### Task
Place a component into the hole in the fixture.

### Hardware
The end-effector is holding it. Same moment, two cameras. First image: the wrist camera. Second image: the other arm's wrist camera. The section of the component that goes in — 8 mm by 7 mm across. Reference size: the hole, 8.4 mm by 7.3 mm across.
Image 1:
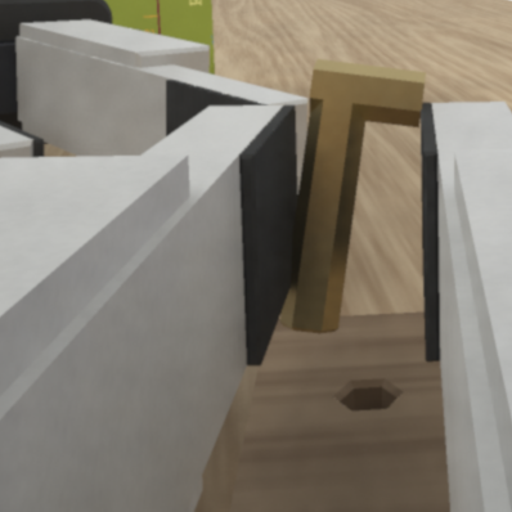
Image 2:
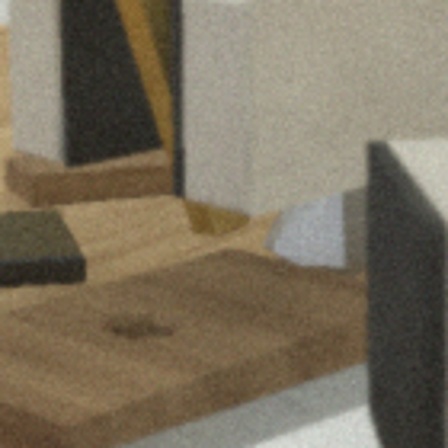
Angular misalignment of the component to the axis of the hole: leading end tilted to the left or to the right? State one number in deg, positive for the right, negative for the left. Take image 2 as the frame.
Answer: 18
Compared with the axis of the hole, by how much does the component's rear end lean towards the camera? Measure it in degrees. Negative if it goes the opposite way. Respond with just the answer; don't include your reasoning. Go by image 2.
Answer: 6
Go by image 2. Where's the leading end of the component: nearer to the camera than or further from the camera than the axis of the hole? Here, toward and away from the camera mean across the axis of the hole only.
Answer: Nearer
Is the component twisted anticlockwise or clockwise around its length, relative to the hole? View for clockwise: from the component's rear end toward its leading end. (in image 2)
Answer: Clockwise
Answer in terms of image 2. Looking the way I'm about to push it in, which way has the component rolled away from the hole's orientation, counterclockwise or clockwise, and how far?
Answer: Clockwise, 4°.
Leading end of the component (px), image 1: (308, 329)
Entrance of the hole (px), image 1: (368, 394)
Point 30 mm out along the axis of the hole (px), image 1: (364, 195)
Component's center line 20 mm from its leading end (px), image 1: (328, 183)
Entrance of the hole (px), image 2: (143, 325)
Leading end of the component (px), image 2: (225, 224)
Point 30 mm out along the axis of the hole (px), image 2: (144, 80)
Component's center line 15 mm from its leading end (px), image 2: (188, 108)
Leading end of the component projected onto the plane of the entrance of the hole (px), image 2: (223, 329)
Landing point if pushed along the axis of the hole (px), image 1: (311, 417)
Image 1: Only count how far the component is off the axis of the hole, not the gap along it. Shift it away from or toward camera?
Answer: Away
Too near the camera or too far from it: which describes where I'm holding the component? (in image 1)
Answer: Too near the camera.
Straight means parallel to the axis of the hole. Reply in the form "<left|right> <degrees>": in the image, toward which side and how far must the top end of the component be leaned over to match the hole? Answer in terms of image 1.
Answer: left 9
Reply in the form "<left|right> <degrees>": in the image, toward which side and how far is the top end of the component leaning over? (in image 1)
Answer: right 9
